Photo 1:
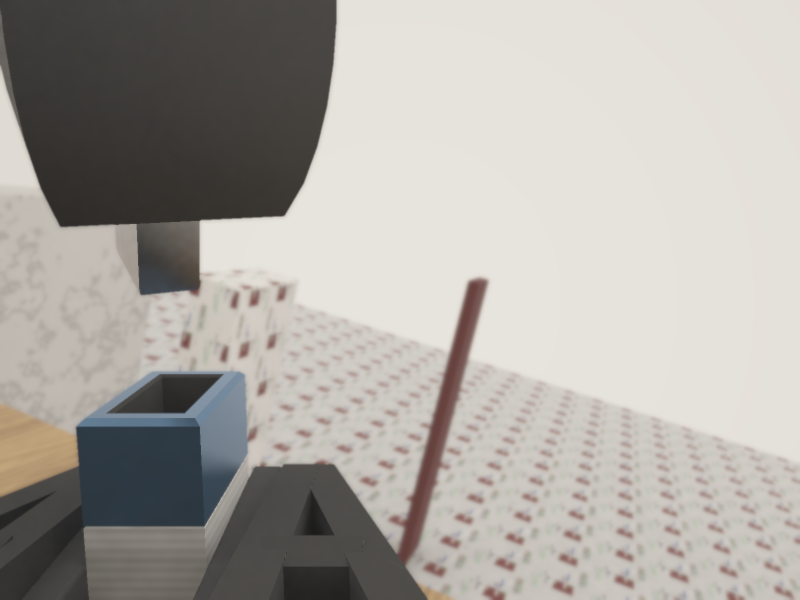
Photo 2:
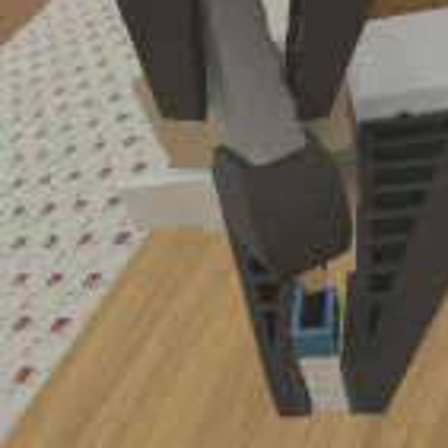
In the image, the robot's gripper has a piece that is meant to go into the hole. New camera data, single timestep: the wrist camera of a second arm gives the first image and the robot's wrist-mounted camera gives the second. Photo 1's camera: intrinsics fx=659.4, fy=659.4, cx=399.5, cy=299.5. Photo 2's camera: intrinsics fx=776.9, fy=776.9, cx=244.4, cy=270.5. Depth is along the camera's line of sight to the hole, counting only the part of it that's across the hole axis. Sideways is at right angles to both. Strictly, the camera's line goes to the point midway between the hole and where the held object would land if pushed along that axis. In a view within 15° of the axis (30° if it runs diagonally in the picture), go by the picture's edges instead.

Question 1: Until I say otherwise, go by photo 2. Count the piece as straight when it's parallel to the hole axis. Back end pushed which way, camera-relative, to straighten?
Toward the camera.
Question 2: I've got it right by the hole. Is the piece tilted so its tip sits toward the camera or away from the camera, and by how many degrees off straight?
Tip toward the camera, 16°
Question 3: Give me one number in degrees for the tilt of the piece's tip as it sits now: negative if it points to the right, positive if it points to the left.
-3°
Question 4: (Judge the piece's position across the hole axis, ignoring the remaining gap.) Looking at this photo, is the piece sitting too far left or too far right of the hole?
It's sitting too far right.
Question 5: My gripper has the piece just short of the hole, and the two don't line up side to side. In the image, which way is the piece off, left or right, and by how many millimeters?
Right, 0.7 mm
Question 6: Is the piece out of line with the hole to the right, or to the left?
right
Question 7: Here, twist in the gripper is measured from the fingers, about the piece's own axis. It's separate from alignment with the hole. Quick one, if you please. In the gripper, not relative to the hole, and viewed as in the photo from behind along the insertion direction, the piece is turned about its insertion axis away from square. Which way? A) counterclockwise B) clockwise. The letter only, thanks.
A
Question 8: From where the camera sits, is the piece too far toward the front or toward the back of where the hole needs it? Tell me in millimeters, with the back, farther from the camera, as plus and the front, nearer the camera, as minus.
-1.5 mm
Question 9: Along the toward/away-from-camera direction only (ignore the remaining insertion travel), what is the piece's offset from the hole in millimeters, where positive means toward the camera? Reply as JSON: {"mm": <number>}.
{"mm": 1.5}
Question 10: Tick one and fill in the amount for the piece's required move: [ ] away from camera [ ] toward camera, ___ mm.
Away from camera, 1.5 mm
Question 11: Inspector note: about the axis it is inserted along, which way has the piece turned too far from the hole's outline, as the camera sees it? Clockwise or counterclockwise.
counterclockwise
